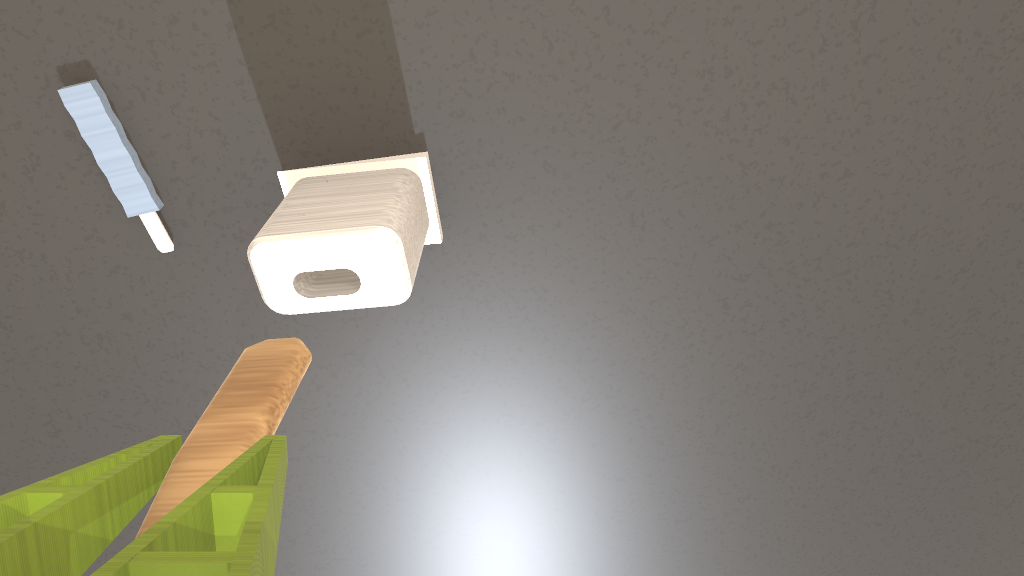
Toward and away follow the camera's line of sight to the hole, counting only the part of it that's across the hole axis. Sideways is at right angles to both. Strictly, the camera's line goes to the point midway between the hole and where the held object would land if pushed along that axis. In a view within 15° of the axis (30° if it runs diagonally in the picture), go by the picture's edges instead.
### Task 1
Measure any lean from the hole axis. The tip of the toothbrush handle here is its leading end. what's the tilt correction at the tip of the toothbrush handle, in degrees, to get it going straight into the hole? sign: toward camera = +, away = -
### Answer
-3°

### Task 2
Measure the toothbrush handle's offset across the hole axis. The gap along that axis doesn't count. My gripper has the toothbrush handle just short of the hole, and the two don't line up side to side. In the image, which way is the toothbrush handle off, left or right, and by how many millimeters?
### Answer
Left, 3 mm

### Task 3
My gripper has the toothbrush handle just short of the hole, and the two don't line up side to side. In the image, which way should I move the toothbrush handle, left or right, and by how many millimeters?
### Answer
Right, 3 mm

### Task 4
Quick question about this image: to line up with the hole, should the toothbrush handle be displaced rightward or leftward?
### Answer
It should be displaced rightward.

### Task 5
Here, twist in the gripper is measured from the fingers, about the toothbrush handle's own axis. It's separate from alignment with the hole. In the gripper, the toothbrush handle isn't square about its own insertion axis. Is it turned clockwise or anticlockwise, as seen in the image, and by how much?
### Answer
anticlockwise, 7°

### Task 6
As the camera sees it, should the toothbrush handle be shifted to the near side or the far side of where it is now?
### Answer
the near side

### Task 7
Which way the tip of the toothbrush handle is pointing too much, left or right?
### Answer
It points too much to the right.

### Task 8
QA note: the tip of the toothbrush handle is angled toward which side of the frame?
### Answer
Right

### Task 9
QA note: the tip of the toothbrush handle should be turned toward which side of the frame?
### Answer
Left
